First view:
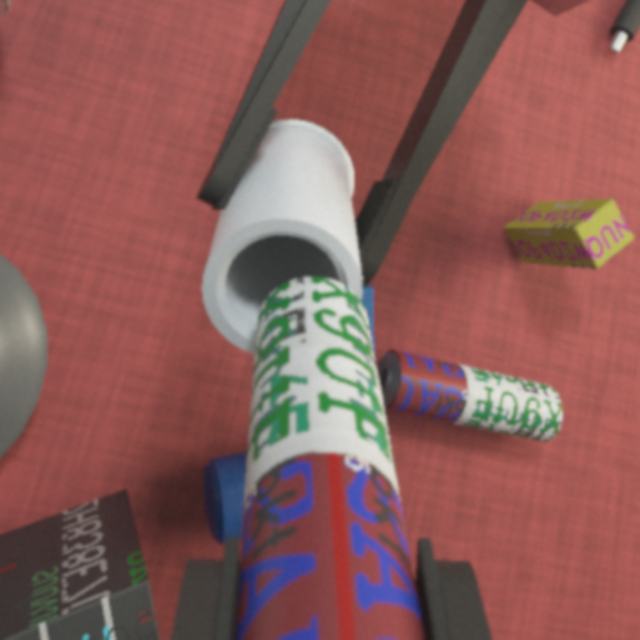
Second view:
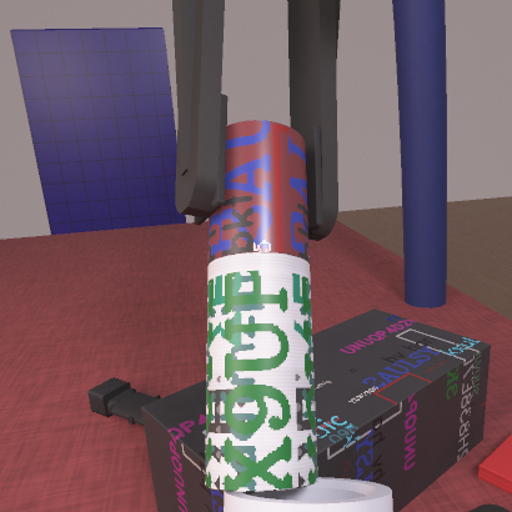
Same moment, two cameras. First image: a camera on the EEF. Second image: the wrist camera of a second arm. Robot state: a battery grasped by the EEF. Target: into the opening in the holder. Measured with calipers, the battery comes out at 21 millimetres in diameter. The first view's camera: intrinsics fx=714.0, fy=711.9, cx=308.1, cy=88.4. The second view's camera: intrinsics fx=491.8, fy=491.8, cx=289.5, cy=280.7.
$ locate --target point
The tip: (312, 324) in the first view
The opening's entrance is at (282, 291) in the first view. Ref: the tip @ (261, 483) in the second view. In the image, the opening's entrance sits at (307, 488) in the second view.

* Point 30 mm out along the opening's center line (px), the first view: (275, 403)
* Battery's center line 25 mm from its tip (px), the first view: (317, 421)
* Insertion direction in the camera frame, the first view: [0.00, -0.28, 0.96]
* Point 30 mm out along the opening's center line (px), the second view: (306, 324)
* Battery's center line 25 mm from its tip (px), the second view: (260, 349)
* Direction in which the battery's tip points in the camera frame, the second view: [0.03, 0.97, -0.24]
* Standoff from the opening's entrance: 0.4 mm
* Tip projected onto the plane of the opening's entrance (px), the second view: (261, 485)
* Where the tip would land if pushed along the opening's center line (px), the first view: (312, 323)
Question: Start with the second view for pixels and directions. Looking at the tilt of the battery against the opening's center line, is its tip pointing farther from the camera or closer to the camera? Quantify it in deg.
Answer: 0°
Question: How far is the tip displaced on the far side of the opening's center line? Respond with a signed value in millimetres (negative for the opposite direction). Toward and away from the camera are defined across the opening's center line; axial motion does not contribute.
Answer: 3.1
